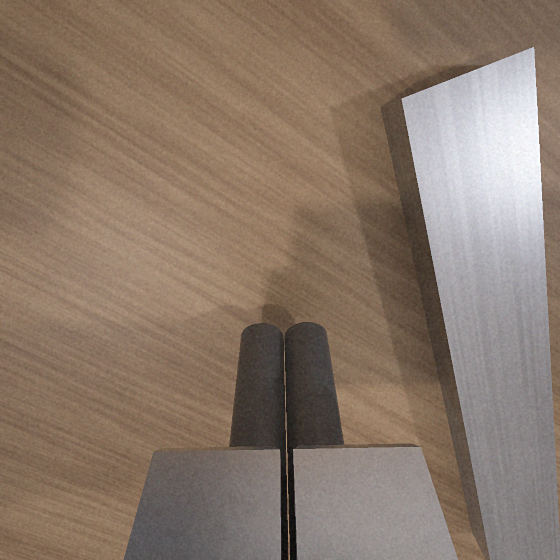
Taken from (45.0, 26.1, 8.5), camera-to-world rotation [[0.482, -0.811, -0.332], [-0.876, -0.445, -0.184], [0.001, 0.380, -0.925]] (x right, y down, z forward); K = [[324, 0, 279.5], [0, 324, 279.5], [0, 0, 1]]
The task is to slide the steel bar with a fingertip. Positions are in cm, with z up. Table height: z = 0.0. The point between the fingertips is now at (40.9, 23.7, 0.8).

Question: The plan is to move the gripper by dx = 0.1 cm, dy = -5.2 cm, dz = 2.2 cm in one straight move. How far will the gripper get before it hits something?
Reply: All the way

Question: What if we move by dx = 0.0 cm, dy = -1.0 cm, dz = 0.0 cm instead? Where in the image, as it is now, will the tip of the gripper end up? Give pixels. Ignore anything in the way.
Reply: (316, 349)

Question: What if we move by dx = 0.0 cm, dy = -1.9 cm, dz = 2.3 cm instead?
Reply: (360, 426)
